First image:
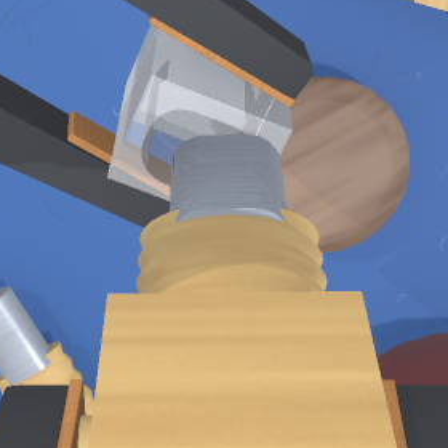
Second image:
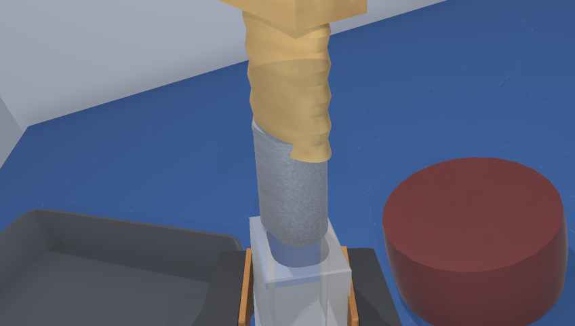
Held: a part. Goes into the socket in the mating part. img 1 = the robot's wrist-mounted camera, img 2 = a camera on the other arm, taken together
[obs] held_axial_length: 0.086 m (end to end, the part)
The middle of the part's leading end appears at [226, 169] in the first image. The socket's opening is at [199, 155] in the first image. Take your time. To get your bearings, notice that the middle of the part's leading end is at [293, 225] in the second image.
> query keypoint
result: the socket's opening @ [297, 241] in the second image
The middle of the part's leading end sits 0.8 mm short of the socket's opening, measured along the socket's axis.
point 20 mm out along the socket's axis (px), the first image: [195, 215]
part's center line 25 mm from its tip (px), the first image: [229, 244]
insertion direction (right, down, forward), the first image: [0.01, -0.46, 0.89]
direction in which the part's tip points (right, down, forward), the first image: [-0.02, -0.44, 0.90]
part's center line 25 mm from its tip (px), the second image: [289, 131]
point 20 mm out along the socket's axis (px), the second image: [297, 166]
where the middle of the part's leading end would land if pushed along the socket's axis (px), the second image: [293, 228]
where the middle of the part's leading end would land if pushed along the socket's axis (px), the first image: [226, 167]

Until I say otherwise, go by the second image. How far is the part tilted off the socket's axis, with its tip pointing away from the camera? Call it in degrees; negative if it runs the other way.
0

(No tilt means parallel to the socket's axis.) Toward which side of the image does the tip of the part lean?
Right

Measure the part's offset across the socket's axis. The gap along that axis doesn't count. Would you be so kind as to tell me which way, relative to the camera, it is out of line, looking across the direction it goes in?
Away from the camera

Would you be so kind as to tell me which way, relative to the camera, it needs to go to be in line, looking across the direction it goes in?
Toward the camera

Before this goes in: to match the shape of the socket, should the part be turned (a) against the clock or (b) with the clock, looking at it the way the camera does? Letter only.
b

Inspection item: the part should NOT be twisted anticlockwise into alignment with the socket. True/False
True

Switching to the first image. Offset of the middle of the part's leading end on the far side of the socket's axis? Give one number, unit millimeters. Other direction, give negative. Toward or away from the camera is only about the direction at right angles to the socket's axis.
1.9

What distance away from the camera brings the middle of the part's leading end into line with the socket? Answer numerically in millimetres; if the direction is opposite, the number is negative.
-1.9

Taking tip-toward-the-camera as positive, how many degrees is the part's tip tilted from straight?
-2 degrees
